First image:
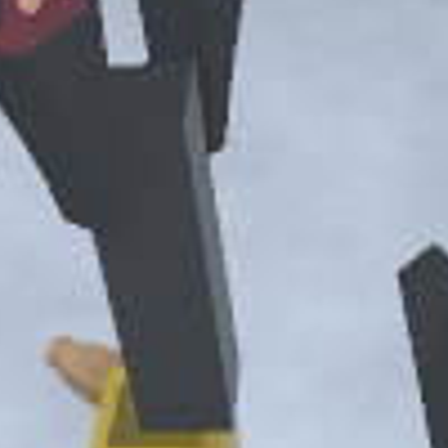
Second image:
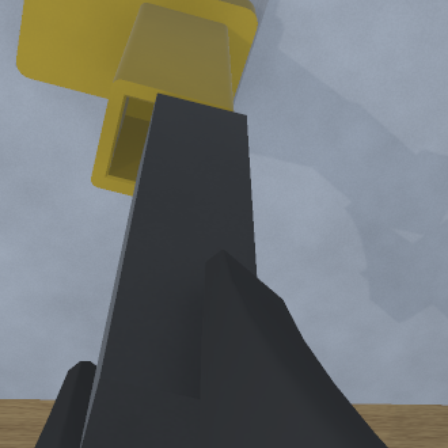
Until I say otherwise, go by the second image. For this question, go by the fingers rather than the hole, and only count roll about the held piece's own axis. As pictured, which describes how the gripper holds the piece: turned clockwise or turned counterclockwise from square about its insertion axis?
It's held turned counterclockwise from square.
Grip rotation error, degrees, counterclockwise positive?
+30.5°
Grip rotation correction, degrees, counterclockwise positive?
-30.5°
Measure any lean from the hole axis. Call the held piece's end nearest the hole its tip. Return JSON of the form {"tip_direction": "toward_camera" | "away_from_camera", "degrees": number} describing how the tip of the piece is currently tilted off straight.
{"tip_direction": "toward_camera", "degrees": 3.1}
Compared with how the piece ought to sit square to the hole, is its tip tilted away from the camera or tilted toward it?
Toward it
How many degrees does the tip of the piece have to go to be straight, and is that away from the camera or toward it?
3.1°, away from the camera
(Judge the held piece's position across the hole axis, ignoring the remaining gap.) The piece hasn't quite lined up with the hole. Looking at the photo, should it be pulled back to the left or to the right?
It should be pulled back to the left.
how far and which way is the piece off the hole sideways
7.3 mm right
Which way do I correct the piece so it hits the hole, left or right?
left
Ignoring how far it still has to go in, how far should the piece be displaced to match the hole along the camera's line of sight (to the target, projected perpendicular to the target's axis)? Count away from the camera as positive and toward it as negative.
+2.9 mm
